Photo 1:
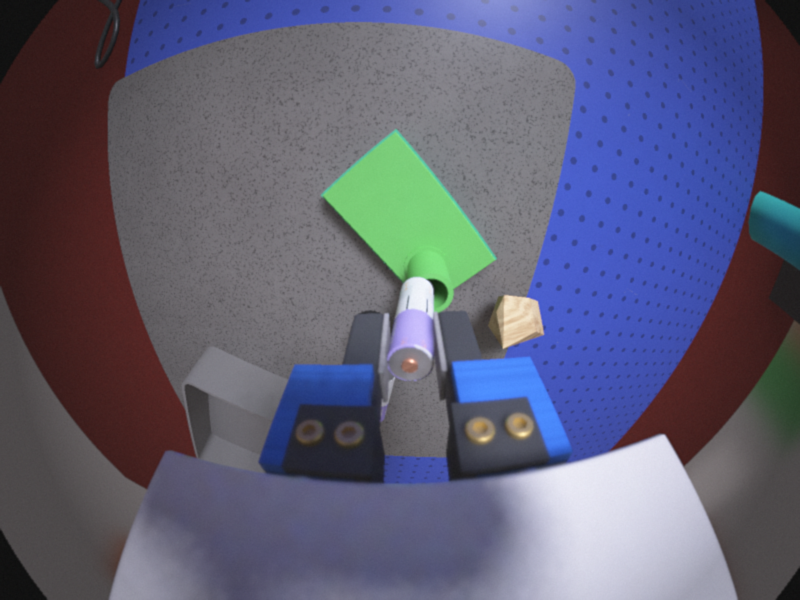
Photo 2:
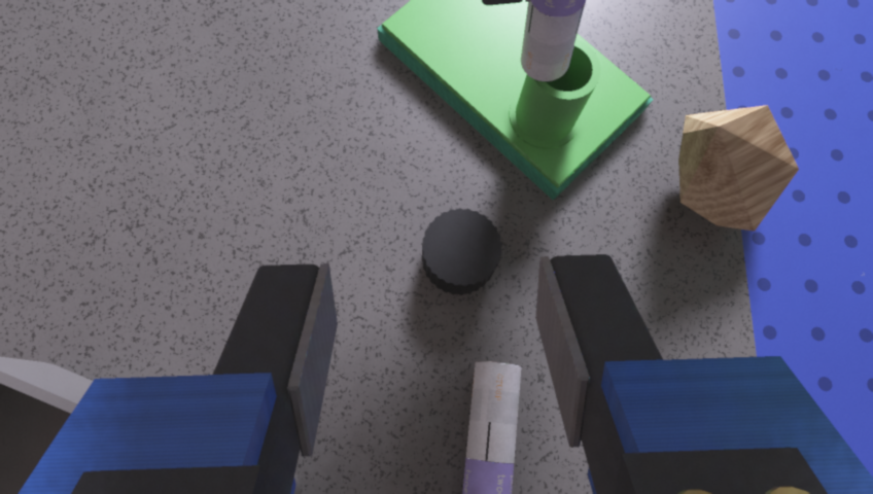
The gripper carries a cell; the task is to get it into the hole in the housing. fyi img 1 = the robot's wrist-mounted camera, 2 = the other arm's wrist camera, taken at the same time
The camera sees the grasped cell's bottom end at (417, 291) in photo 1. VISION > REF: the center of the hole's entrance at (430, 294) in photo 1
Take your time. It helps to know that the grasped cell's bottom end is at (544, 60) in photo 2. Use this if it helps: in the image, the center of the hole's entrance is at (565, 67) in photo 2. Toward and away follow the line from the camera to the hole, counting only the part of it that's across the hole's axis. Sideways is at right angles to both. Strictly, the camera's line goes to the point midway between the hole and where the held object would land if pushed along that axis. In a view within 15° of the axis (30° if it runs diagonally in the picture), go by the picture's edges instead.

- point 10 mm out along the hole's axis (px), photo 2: (574, 47)
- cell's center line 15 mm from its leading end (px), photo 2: (551, 28)
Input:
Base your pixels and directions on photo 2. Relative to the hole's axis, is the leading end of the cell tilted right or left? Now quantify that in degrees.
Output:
5° right
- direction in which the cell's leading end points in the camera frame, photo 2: [0.05, 0.30, 0.95]
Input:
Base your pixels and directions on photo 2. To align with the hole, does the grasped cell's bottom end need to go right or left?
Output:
right
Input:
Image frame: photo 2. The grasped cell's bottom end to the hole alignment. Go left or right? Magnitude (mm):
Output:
6.5 mm right
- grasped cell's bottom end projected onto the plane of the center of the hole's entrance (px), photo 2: (544, 63)
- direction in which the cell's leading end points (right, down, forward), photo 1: [0.06, -0.47, 0.88]
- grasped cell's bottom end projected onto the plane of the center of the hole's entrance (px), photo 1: (417, 290)
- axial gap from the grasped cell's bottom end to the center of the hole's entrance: 1.1 mm
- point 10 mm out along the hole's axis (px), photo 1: (432, 305)
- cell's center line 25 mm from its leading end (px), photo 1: (414, 321)
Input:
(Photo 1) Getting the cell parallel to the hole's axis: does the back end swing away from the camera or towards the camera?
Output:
away
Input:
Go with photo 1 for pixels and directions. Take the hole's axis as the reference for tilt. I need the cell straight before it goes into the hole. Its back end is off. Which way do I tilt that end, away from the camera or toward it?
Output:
Away from the camera.
